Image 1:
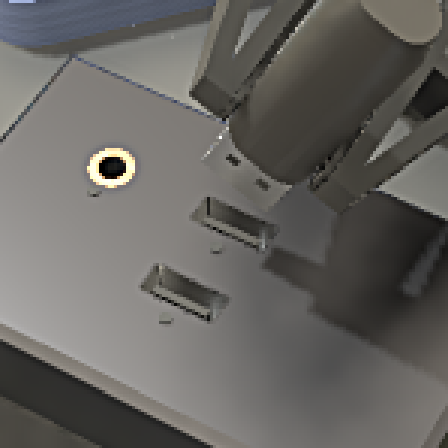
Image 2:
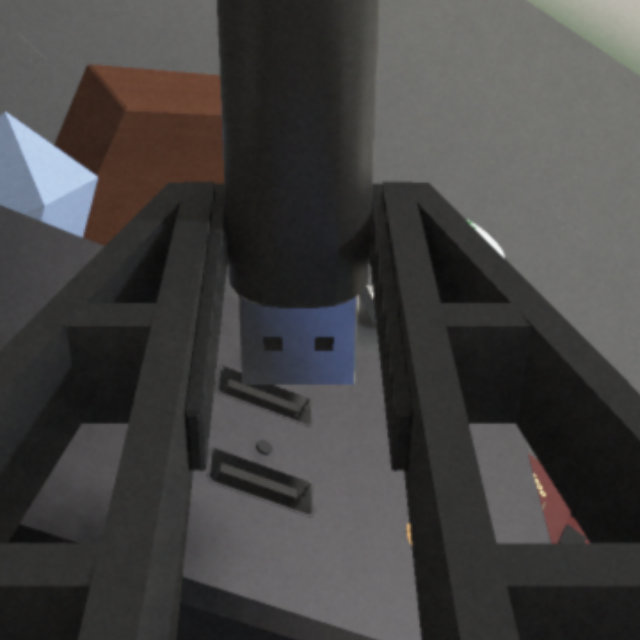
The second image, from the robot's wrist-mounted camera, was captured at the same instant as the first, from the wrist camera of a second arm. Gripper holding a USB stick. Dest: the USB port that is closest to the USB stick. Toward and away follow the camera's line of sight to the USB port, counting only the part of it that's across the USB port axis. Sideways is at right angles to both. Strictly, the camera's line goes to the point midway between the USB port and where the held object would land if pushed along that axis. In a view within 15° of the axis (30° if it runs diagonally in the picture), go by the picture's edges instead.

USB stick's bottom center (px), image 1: (241, 177)
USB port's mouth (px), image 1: (234, 223)
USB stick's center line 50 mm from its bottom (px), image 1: (393, 8)
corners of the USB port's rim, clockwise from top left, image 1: (207, 196), (277, 228), (261, 251), (190, 219)
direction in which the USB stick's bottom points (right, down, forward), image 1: [-0.39, 0.28, 0.88]
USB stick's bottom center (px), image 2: (298, 372)
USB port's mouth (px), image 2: (262, 481)
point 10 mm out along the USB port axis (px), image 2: (301, 422)
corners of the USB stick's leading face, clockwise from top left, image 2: (243, 359), (353, 359), (355, 386), (241, 386)
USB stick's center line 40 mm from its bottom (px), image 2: (298, 15)
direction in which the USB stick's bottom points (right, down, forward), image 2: [0.00, 0.85, 0.53]
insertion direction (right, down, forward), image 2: [-0.44, 0.76, 0.48]
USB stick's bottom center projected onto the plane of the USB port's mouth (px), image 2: (241, 463)
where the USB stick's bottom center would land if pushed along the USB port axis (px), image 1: (243, 238)
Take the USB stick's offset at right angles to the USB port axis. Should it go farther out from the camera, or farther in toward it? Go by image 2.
Farther in toward the camera, 1 mm.
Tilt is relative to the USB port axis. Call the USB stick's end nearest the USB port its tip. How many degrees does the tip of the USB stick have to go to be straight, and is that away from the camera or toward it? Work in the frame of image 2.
10°, toward the camera
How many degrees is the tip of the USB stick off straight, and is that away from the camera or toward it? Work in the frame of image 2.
10°, away from the camera
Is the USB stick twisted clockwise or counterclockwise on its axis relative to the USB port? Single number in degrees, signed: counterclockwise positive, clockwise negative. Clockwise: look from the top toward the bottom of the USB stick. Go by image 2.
0
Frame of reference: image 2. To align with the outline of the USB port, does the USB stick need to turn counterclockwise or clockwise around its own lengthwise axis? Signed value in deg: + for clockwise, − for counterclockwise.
0
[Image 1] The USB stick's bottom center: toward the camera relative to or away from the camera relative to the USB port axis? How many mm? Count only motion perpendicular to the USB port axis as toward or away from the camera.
toward, 3 mm
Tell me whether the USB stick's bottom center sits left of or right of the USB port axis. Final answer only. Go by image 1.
right
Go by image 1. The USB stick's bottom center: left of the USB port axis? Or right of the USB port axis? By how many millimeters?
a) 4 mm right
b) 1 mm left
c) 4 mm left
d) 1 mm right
d
